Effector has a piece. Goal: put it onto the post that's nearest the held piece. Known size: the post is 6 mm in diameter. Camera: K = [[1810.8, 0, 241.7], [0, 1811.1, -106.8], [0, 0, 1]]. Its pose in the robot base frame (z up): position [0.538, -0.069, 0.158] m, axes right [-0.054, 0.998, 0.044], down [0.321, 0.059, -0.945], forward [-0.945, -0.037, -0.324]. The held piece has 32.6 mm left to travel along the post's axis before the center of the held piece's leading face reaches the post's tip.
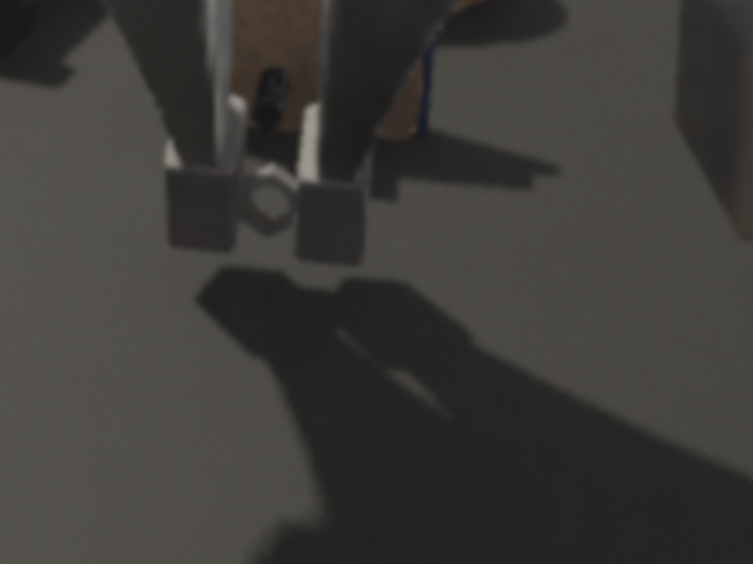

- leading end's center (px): (271, 195)
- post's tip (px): (266, 114)
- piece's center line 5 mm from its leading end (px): (268, 205)
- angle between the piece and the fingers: 56.3°
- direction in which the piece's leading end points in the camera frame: [0.11, -0.16, 0.98]
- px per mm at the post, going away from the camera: 5.0
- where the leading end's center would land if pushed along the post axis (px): (288, 110)
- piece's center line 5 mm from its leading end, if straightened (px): (268, 210)

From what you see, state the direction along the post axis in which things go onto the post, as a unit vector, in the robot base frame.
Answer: [-1.00, 0.06, 0.00]

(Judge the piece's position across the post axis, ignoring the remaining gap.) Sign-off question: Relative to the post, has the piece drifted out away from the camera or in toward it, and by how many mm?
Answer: In toward the camera, 2 mm

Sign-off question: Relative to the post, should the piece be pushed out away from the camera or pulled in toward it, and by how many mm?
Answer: Out away from the camera, 2 mm

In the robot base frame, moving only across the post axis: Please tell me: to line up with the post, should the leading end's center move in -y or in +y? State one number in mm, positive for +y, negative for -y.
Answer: -4

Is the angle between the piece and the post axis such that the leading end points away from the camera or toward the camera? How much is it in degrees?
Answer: Unclear from this view: probably between 0.0° and 31.0° away. A closer look or another angle would help.
